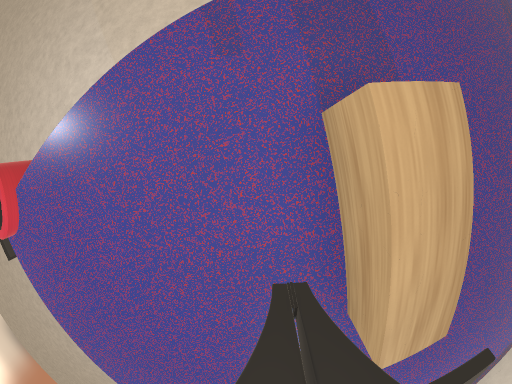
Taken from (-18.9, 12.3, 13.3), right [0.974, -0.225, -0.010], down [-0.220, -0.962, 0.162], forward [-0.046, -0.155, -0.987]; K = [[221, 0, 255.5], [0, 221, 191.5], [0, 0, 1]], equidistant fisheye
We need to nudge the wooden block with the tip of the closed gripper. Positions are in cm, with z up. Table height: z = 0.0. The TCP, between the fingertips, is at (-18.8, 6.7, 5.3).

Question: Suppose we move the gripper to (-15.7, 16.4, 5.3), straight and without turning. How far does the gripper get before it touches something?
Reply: All the way
